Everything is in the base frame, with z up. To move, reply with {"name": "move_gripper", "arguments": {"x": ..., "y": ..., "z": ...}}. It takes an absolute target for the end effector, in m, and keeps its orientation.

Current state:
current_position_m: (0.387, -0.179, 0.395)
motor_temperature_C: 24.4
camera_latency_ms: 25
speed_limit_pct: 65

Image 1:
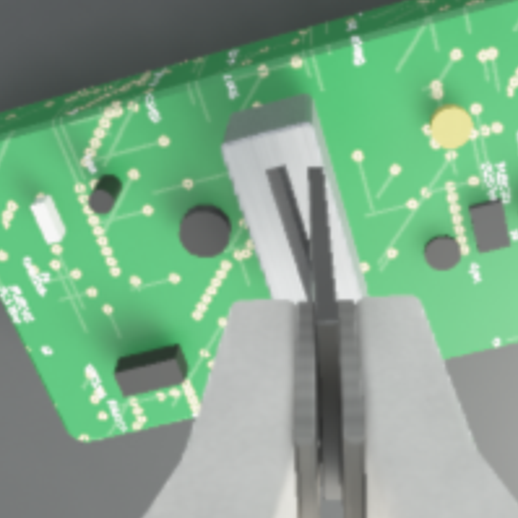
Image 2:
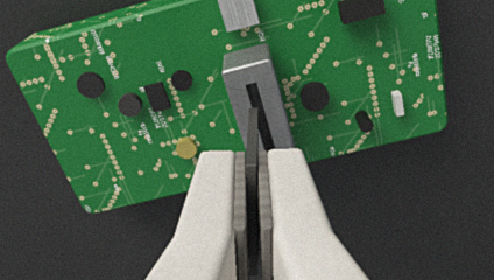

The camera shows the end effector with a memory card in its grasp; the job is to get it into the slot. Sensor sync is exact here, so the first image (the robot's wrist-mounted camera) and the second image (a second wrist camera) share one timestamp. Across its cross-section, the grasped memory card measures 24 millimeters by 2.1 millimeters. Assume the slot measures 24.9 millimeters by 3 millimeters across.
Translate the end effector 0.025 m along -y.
{"name": "move_gripper", "arguments": {"x": 0.387, "y": -0.204, "z": 0.395}}
